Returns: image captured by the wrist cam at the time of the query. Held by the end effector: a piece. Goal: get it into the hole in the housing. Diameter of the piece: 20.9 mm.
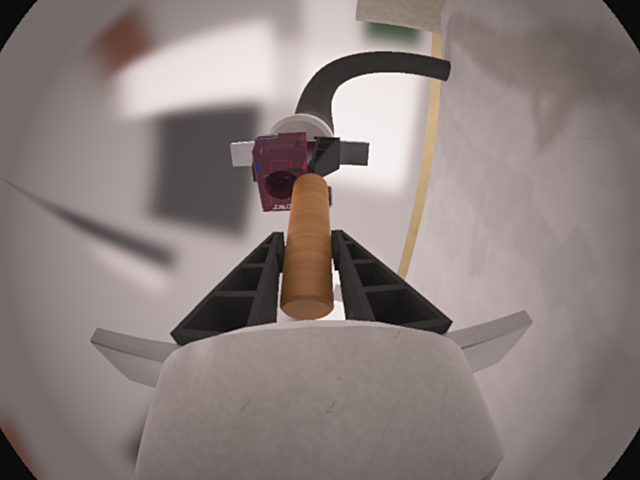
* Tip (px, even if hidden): (310, 187)
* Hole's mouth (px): (281, 185)
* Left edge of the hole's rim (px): (264, 185)
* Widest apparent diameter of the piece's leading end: 30 px
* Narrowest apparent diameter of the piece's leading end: 24 px
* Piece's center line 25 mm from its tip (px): (309, 213)
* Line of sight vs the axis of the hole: 36 degrees
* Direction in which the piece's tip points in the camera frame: [-0.01, -0.73, 0.68]
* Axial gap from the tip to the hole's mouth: 1.8 mm
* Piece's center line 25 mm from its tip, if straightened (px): (312, 214)
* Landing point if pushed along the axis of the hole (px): (310, 185)
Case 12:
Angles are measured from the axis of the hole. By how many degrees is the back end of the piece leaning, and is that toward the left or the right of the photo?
3°, toward the left.
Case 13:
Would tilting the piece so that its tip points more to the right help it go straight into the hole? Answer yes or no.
no
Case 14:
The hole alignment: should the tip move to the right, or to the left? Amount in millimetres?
17.9 mm left
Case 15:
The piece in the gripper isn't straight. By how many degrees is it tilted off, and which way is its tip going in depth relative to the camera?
2°, tip away from the camera
